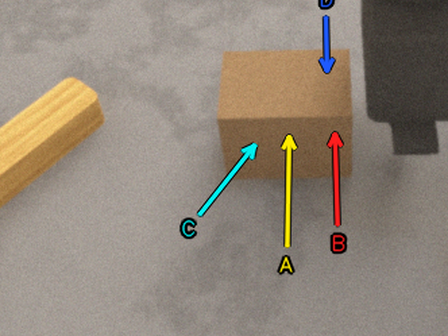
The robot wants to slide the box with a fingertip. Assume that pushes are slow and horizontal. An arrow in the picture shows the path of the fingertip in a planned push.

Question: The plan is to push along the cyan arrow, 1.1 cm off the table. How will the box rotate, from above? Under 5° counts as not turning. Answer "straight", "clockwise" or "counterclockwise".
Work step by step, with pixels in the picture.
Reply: The push goes from (199, 214) to (254, 145).
In the picture, it goes mostly up.
The center of mass is at (287, 114). Projected to the push's height, it's at (289, 132).
The push's line passes left of the center of mass.
Pushing up, left of the center of mass, turns it clockwise.
Answer: clockwise
